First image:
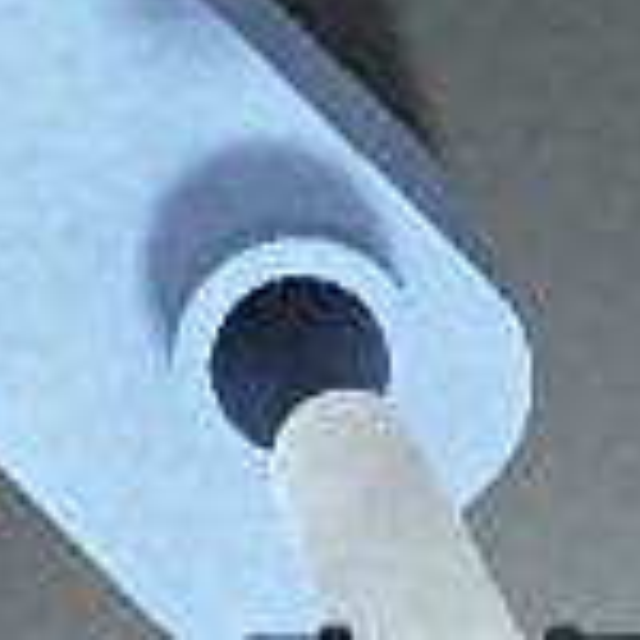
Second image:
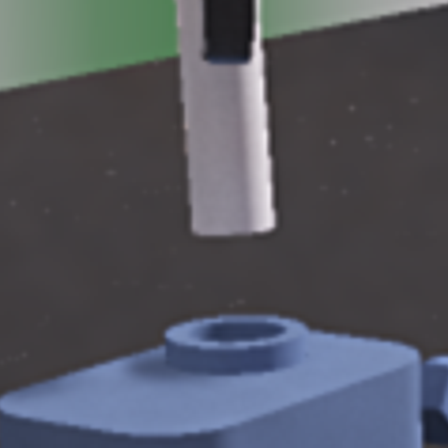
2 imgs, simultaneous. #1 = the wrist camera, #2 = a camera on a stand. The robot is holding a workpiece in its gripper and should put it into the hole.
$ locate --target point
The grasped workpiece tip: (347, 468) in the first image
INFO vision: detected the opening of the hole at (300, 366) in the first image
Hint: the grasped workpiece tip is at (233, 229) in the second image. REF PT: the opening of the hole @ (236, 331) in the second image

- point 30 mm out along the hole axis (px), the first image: (359, 562)
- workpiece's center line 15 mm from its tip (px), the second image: (226, 136)
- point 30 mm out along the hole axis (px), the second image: (230, 147)
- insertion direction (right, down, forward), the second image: [0.00, 0.98, 0.19]
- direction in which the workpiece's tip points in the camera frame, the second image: [0.04, 0.99, 0.14]
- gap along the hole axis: 16 mm
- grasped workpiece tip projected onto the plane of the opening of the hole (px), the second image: (236, 329)
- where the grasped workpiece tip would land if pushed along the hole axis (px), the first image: (315, 367)
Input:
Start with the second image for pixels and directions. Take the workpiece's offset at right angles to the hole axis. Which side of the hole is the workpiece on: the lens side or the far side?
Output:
the far side
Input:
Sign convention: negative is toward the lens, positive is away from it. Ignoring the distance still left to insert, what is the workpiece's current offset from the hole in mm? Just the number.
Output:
1
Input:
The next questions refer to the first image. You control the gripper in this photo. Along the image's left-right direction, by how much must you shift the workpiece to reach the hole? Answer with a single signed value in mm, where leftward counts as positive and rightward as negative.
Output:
+1 mm
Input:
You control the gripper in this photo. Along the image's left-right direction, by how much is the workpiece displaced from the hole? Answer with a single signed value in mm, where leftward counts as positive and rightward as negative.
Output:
-1 mm
